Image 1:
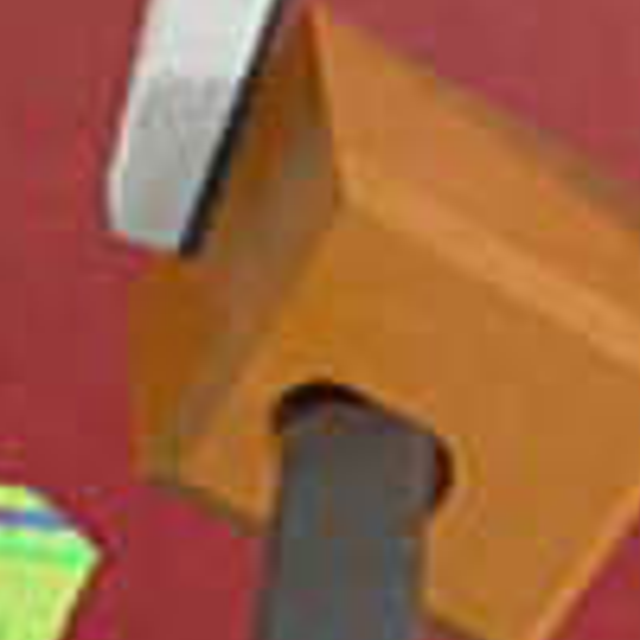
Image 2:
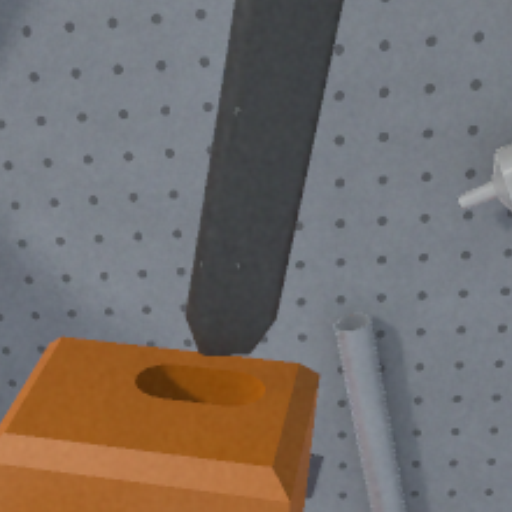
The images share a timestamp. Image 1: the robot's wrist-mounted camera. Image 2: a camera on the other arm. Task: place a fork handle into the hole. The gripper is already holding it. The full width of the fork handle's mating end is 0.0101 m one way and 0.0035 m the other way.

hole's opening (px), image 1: (359, 454)
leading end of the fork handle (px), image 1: (358, 421)
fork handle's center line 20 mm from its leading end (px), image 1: (347, 532)
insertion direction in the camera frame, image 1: [-0.01, -0.58, 0.82]
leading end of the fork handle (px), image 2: (224, 350)
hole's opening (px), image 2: (199, 384)
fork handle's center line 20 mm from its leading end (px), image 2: (259, 164)
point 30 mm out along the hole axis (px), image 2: (212, 111)
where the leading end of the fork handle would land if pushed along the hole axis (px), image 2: (221, 407)
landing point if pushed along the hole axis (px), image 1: (352, 382)
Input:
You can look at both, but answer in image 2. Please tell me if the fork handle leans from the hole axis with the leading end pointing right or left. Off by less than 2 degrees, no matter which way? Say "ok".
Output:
left
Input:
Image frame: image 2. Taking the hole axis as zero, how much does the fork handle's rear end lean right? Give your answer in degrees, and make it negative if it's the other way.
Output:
6
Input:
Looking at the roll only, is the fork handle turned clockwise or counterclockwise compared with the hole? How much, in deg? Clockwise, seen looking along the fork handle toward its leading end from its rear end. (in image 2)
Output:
counterclockwise, 30 degrees
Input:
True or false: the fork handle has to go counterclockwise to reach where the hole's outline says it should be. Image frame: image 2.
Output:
False.
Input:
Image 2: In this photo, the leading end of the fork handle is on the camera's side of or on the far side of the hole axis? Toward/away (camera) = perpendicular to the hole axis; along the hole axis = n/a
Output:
camera's side
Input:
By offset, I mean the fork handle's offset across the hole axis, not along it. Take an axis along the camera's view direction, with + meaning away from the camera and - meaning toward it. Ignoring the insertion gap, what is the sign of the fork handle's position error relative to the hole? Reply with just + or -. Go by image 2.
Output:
-
